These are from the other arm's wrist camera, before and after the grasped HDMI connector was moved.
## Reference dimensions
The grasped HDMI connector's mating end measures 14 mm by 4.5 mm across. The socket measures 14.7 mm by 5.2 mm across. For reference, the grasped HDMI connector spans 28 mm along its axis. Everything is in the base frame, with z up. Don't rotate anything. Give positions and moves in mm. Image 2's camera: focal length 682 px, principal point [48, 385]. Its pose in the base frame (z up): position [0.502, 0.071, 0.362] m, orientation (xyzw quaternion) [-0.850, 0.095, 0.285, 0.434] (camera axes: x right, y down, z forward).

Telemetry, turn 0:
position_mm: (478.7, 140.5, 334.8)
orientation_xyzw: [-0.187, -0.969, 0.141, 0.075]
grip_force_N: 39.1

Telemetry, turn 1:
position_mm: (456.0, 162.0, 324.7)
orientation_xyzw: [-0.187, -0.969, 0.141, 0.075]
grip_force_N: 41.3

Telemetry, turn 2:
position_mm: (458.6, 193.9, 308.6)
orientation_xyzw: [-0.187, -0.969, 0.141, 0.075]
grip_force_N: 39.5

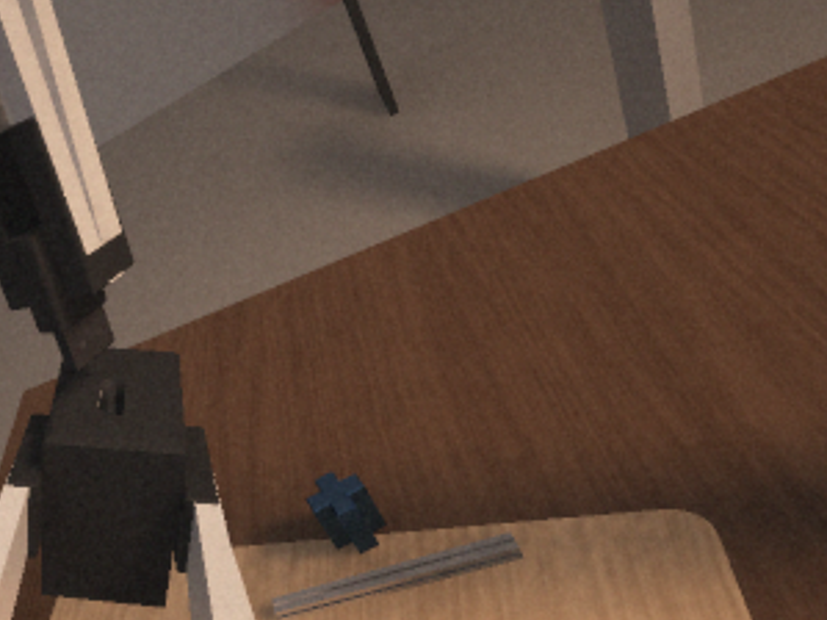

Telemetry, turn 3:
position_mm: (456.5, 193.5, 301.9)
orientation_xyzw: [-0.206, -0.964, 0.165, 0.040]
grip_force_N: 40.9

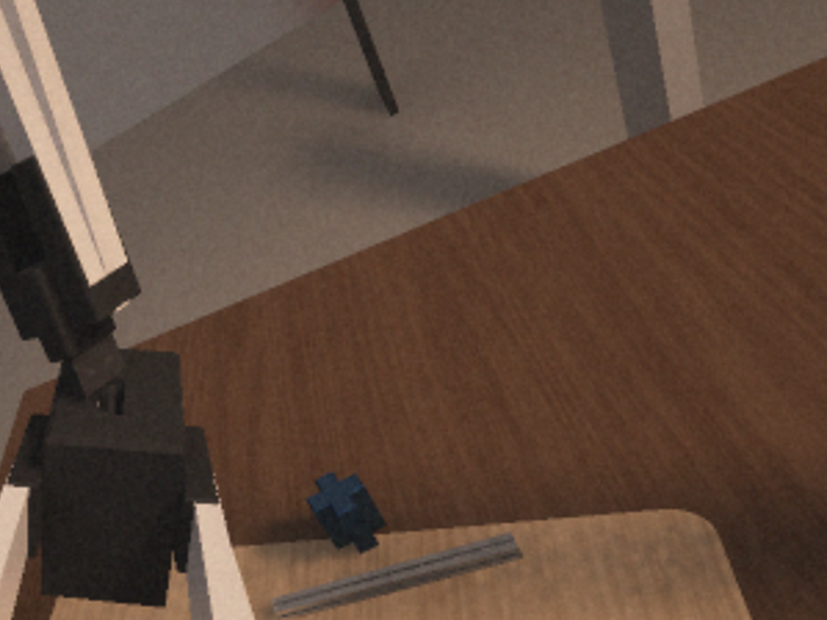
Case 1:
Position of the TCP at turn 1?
(456.0, 162.0, 324.7)
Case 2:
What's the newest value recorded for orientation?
[-0.206, -0.964, 0.165, 0.040]
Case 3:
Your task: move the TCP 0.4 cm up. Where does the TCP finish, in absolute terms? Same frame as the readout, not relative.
(456.5, 193.5, 305.9)
